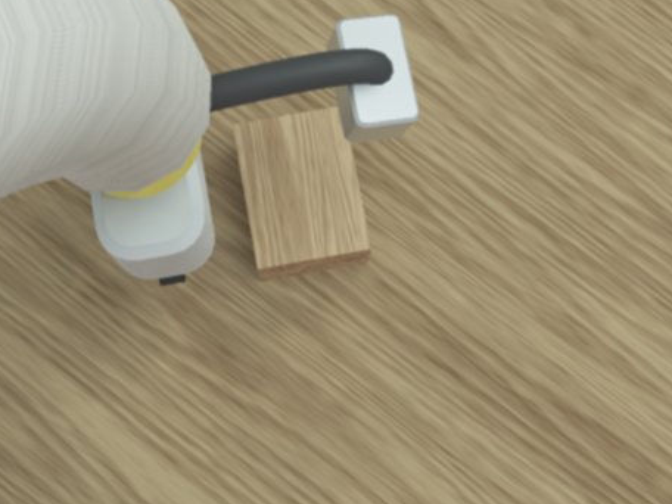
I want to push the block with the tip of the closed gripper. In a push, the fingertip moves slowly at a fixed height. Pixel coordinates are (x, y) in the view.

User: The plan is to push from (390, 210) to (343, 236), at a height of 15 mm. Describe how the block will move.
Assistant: It slides, and turns clockwise by about 20° (seen from above).
